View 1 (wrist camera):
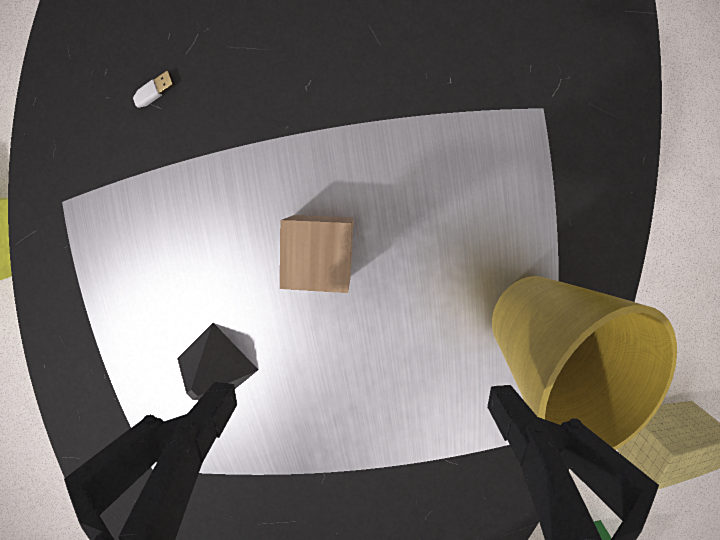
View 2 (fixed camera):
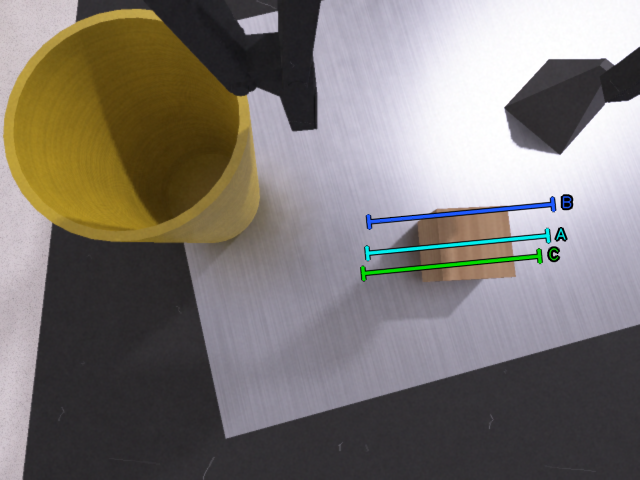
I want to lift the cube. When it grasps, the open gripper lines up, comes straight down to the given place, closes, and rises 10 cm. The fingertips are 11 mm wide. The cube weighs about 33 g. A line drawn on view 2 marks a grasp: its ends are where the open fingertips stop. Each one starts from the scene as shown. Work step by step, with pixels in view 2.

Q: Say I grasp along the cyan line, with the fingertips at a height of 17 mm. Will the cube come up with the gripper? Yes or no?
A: Open fingertips: (367, 253) and (547, 235)
Way in: clear.
The fingers overlap it by 21 mm from their tips.
Width at the pads: 37 mm
Once gripped, the pads press on it head-on.
Weight: about 33 g
Center of mass: (461, 246), 2 mm horizontally from the middle of where it's gripped
The pads can hold that.
Answer: Yes

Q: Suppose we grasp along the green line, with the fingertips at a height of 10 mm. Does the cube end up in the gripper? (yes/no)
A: Open fingertips: (363, 273) and (539, 256)
Way in: clear.
The fingers overlap it by 28 mm from their tips.
Width at the pads: 38 mm
Once gripped, the pads press on it head-on.
Weight: about 33 g
Center of mass: (461, 246), 9 mm horizontally from the middle of where it's gripped
The pads can hold that.
Answer: yes
